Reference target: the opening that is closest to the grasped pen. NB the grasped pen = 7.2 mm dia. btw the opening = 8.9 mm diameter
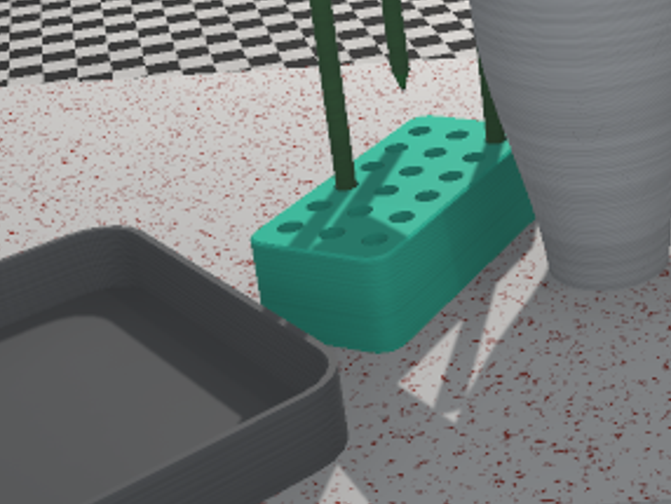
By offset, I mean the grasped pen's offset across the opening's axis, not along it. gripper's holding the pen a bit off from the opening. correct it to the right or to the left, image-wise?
to the right

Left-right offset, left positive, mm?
4.2 mm

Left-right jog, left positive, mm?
-4.2 mm
